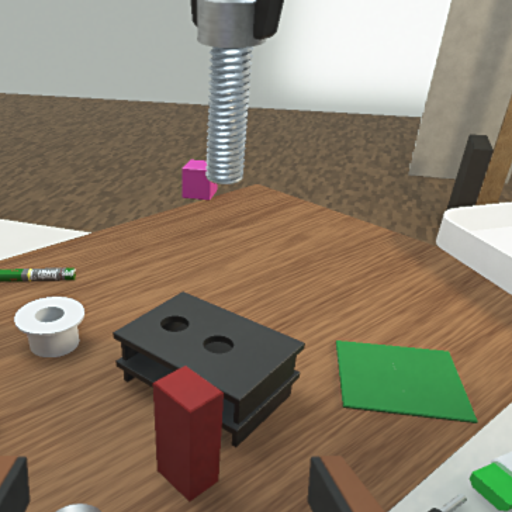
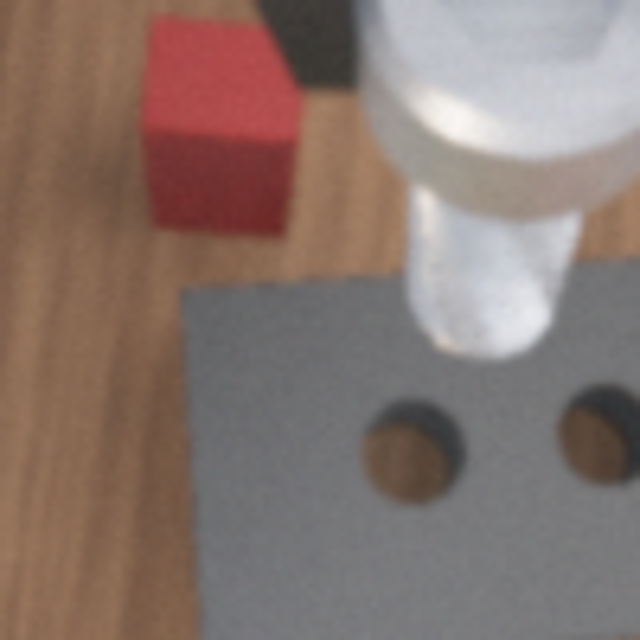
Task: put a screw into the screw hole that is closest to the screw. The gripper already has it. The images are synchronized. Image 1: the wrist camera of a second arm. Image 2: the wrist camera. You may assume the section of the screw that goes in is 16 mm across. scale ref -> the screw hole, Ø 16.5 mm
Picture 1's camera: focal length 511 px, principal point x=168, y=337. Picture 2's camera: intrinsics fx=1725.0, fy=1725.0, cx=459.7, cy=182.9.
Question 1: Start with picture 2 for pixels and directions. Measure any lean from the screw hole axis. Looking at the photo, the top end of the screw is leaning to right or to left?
left
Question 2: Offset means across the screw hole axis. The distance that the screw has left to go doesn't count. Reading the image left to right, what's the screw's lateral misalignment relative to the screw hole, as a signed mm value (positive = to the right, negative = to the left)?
-2.5 mm
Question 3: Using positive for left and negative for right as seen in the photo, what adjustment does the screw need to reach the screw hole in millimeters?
-2.5 mm
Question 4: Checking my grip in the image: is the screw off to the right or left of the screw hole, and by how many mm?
Left, 2.5 mm
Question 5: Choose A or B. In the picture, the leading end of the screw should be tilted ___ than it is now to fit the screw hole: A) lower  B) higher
B
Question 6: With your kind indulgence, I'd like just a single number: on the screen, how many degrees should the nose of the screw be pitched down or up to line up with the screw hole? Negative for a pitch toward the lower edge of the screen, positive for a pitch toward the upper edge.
+4.6°
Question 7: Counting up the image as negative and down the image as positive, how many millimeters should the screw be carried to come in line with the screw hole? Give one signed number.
+3.8 mm
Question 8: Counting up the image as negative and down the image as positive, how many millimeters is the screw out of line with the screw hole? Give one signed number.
-3.8 mm
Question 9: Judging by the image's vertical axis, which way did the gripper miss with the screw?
Up
